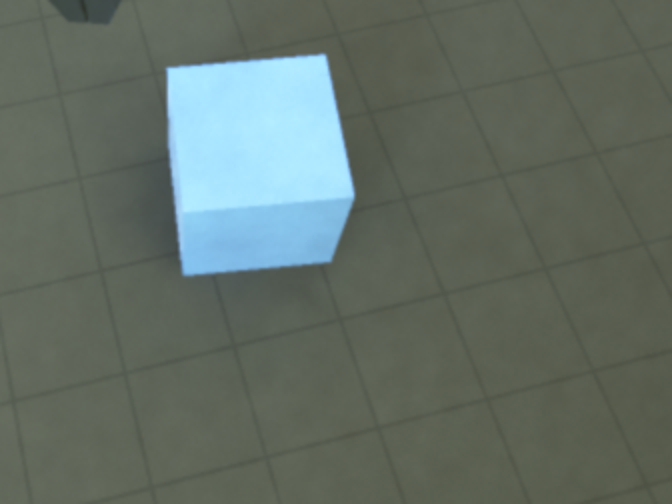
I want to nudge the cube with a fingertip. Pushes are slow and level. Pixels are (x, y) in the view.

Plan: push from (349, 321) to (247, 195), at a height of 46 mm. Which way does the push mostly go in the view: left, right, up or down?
up

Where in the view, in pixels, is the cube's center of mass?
(251, 168)

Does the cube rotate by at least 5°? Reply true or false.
true
